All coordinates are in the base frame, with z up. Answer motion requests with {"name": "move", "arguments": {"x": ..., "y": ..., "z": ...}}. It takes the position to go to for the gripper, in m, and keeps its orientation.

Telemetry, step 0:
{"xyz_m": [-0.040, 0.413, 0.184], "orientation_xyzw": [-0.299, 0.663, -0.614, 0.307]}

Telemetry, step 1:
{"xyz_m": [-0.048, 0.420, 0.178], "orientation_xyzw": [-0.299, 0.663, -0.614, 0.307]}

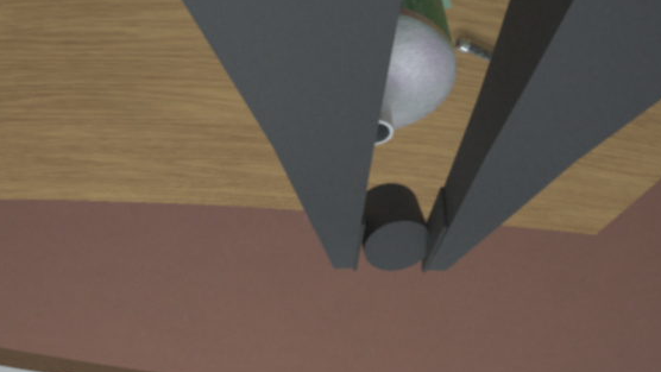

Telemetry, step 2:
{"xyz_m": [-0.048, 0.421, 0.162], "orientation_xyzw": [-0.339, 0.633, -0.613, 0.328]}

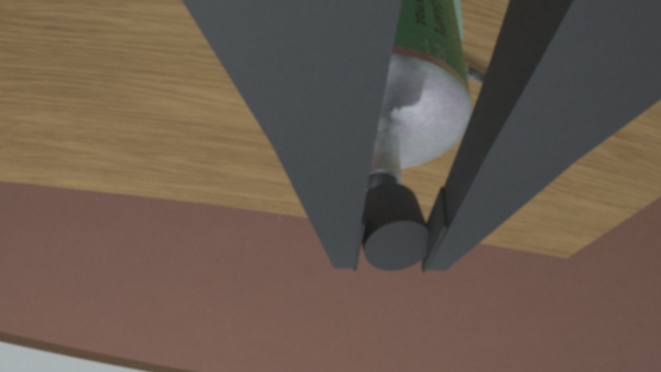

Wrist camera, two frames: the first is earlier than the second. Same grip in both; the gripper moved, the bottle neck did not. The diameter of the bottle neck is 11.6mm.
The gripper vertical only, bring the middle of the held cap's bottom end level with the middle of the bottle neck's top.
{"name": "move", "arguments": {"x": -0.048, "y": 0.421, "z": 0.156}}

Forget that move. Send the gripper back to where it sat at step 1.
{"name": "move", "arguments": {"x": -0.048, "y": 0.420, "z": 0.178}}
